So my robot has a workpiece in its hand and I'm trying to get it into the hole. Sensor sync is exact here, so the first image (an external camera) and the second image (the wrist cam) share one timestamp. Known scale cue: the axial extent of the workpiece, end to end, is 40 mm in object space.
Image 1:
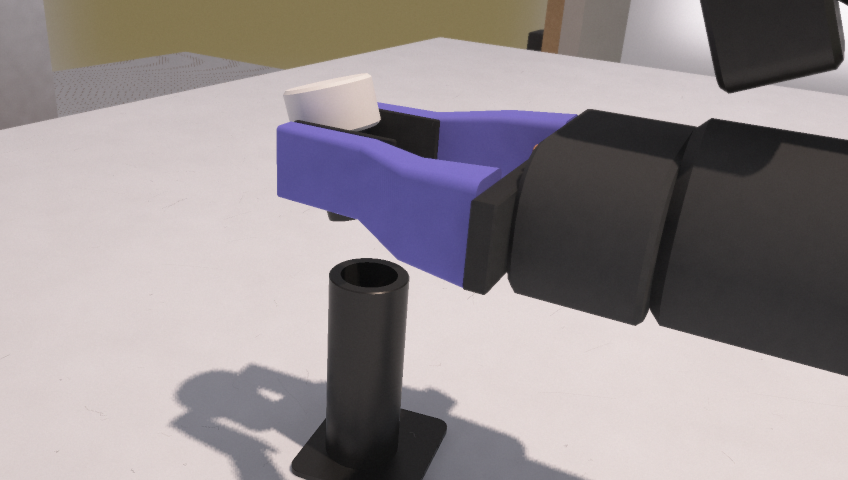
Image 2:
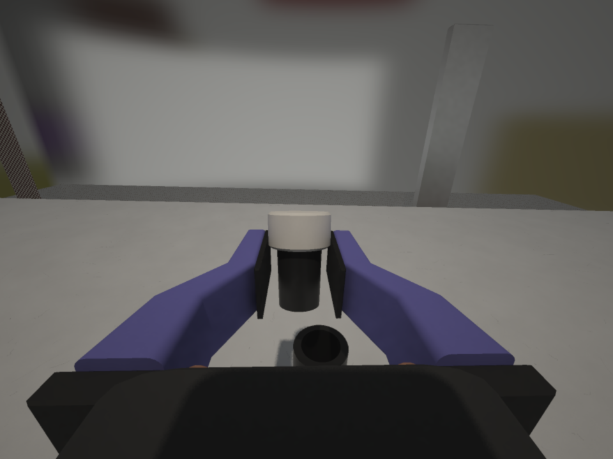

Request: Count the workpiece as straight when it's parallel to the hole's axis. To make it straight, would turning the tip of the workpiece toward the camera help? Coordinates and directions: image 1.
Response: No
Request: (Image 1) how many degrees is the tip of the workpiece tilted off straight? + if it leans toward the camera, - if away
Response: +8°
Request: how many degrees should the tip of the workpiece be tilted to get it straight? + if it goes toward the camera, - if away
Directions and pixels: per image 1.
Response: -8°
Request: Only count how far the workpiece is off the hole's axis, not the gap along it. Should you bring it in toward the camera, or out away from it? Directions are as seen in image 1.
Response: Out away from it
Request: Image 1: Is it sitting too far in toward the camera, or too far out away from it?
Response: Too far in toward the camera
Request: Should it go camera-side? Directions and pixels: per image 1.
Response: No.
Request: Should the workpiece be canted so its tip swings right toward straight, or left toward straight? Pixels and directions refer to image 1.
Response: Left
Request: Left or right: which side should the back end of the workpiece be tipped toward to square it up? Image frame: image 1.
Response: Right
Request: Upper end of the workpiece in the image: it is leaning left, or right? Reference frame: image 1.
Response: left
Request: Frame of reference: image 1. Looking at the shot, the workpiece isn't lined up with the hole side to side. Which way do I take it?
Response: Right
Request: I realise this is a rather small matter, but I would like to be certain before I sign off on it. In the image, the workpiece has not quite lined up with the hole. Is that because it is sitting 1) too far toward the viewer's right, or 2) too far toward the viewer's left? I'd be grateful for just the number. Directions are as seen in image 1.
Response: 2
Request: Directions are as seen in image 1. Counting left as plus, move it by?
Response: -4.8 mm
